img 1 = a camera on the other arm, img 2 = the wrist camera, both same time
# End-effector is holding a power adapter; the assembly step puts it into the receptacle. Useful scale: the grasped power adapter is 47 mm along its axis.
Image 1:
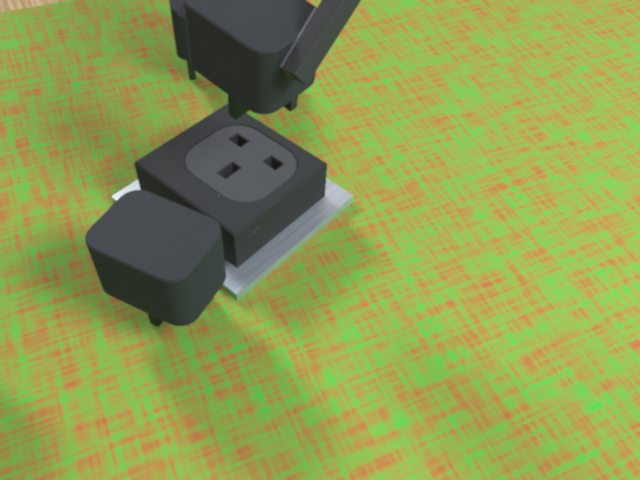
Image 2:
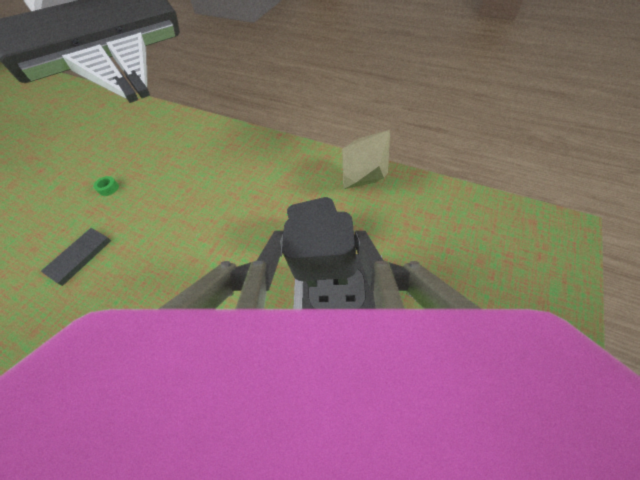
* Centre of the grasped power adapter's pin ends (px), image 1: (252, 103)
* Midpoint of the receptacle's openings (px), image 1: (241, 161)
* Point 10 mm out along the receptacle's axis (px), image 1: (239, 144)
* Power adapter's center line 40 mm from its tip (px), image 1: (252, 22)
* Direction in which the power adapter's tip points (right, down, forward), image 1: [-0.09, 0.55, 0.83]
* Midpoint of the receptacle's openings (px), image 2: (336, 287)
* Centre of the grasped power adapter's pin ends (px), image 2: (328, 272)
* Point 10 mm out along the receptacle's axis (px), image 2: (336, 282)
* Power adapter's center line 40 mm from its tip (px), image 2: (319, 240)
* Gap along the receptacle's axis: 34 mm
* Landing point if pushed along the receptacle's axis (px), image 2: (329, 291)
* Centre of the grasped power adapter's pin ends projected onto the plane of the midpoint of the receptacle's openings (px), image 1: (255, 164)
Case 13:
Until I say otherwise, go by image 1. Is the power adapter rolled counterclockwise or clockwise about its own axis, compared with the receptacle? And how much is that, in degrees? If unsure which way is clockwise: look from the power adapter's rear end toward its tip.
0°
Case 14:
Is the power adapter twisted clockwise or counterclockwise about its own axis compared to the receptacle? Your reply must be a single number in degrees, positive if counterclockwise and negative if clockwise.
0
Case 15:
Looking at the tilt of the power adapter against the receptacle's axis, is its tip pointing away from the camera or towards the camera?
Away
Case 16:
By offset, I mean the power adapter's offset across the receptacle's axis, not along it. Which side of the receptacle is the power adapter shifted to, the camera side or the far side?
The camera side, 2 mm.
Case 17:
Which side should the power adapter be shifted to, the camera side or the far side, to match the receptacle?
The far side, 2 mm.
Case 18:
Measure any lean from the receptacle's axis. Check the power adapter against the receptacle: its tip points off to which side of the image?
Left
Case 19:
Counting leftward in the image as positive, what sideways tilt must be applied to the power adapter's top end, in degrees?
2°
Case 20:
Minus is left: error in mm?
6 mm
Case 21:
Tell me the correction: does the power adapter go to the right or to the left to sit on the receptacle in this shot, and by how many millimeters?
To the left, 6 millimeters
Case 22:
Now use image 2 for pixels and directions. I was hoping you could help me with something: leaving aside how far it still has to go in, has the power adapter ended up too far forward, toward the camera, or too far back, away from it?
forward
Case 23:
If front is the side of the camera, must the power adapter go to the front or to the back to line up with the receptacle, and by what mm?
To the back, 3 mm.
